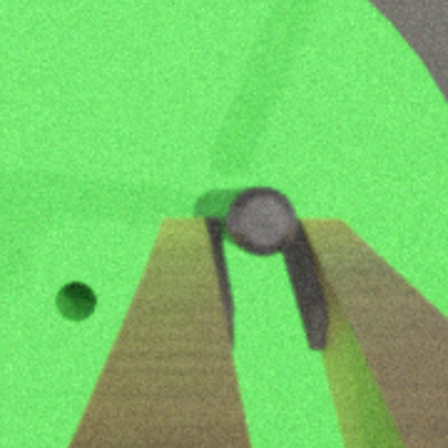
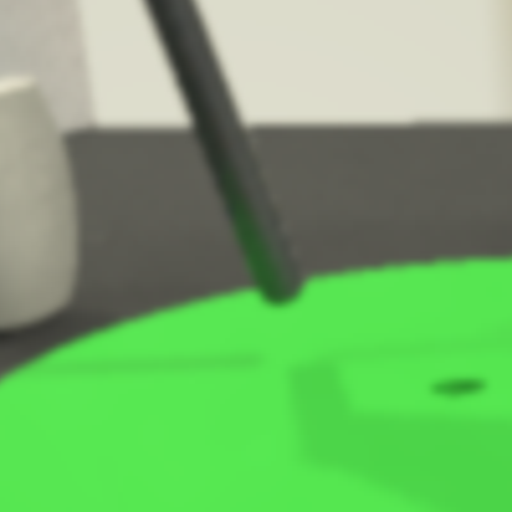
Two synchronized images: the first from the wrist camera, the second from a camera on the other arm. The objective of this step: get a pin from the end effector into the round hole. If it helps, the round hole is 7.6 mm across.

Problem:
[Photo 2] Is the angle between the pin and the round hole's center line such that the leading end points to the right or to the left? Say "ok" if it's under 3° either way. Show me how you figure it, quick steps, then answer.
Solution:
Leading end at (286, 300)
30 mm back along its center line: (213, 112)
If it were straight, that would be at (264, 97)
The difference has a component of 51.8 px to the left
At about 6.98 px/mm, that's 51.8 / 6.98 = 7.4 mm
Its back end leans asin(7.4 / 30) = 14° that way, so its leading end points to the right
Final answer: right
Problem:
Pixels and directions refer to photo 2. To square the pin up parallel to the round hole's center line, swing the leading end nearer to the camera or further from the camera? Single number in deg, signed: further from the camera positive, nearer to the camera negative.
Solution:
-3
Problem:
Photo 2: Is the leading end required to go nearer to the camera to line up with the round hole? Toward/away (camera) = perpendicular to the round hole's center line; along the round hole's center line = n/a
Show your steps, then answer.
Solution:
Photo 2: leading end at (286, 300), round hole at (458, 387)
Photo 1: leading end at (214, 211), round hole at (76, 301)
Let g be the gap along the axis, d the offset away from photo 2's camera, and s the offset to the right in photo 2
s ≈ -23.1 mm
In photo 2 it looks 14.9 mm out along the axis: 0.95 g + 0.31 d + 0.02 s = 14.9
In photo 1 it looks 21.2 mm across the axis (right is positive): 1.0 d - 0.05 s = 21.2
Solving: g = 9.6 mm, d = 20.0 mm
Final answer: yes
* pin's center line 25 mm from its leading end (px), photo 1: (225, 213)
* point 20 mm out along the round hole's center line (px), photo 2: (447, 244)
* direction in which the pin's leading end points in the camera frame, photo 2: [0.37, 0.87, 0.32]
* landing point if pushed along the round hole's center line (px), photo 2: (293, 361)
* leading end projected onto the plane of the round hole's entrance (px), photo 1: (209, 196)
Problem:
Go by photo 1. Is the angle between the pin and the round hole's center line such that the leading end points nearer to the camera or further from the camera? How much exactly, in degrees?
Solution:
further, 15°
